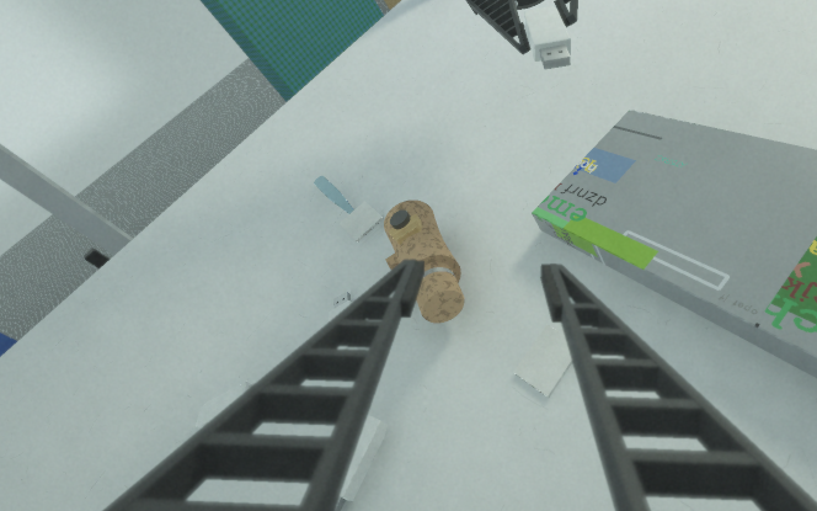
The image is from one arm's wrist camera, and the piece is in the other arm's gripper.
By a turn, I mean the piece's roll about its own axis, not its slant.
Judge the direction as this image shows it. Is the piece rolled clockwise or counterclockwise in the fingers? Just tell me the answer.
clockwise
